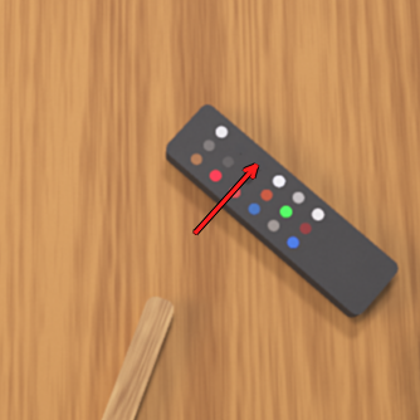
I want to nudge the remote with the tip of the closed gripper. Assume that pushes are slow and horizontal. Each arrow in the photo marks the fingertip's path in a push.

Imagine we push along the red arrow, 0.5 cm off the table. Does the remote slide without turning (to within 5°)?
No.
